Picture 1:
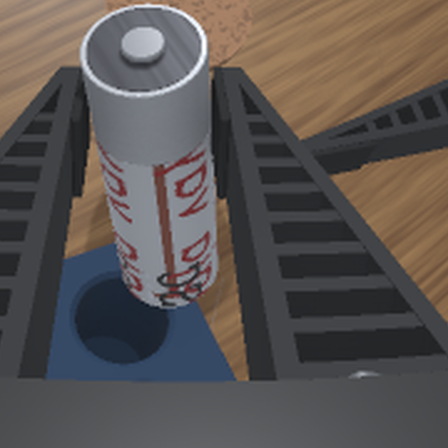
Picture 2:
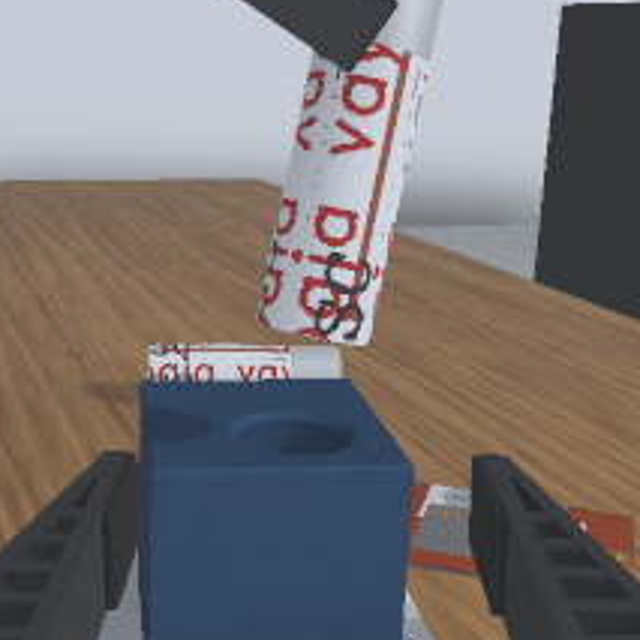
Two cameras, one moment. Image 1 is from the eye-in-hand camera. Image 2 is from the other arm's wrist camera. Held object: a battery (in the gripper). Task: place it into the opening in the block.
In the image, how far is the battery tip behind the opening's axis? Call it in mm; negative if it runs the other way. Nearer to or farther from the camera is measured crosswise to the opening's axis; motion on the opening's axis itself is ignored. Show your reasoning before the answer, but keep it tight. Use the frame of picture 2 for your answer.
Picture 2: lower end at (311, 334), opening at (293, 431)
Picture 1: lower end at (169, 266), opening at (122, 318)
Let g be the gap along the axis, d the offset away from picture 2's camera, and s the offset to the right in picture 2
s ≈ 2.5 mm
In picture 2 it looks 17.9 mm out along the axis: 0.94 g + 0.35 d = 17.9
In picture 1 it looks 6.1 mm across the axis (right is positive): -0.87 d - 0.49 s = 6.1
Solving: g = 22.2 mm, d = -8.4 mm
Answer: -8.4
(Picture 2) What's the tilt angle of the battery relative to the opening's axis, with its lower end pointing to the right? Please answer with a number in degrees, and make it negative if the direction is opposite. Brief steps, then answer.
Lower end at (311, 334)
50 mm back along its center line: (369, 63)
If it were straight, that would be at (325, 54)
The difference has a component of 45.5 px to the right
At about 5.69 px/mm, that's 45.5 / 5.69 = 8.0 mm
Its rear end leans asin(8.0 / 50) = 9° that way, so its lower end points to the left
Answer: -9
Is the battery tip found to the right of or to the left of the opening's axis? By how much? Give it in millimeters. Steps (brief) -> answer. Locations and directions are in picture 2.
Lower end at (311, 334), opening at (293, 431)
Gap along the axis ≈ 22.3 mm
Pushed straight in, it lands at (305, 448)
Its miss has a component of 13.1 px to the right
Scale that way ≈ 5.2 px/mm
Offset = 13.1 / 5.2 = 2.5 mm
Answer: right, 2.5 mm
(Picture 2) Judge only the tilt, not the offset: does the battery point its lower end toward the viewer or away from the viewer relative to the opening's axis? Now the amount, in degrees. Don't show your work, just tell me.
toward, 10°
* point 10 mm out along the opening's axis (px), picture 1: (127, 303)
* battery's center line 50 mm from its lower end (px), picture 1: (152, 124)
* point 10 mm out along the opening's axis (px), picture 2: (295, 383)
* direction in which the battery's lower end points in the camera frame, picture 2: [-0.20, 0.98, 0.07]
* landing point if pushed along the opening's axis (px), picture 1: (155, 302)
